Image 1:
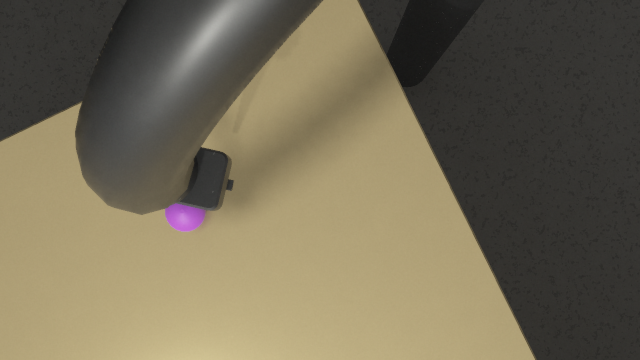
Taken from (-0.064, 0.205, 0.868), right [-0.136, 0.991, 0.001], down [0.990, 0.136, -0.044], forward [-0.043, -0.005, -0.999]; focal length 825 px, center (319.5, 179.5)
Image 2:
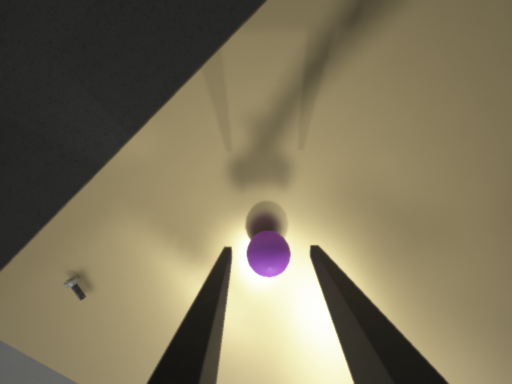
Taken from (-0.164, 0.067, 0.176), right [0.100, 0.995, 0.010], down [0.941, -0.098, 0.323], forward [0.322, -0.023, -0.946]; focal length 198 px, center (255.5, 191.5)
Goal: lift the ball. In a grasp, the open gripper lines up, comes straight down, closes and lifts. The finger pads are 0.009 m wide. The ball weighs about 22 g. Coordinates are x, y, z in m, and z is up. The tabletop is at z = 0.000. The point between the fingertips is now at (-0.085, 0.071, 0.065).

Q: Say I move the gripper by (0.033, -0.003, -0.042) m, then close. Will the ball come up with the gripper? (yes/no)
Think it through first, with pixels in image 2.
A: Open fingertips: (238, 254) and (294, 253)
Their height above the table: 0.023 m
Way in: clear.
The fingers overlap it by 0.019 m from their tips.
Width at the pads: 0.040 m
Once gripped, the pads press on it about 10° from head-on.
Weight: about 22 g
Center of mass: (268, 253), 0.001 m horizontally from the middle of where it's gripped
The pads can hold that.
Answer: yes

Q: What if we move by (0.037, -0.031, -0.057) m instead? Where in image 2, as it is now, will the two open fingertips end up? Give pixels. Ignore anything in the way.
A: (211, 250) and (263, 249)

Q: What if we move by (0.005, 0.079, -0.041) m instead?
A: (330, 218) and (389, 217)
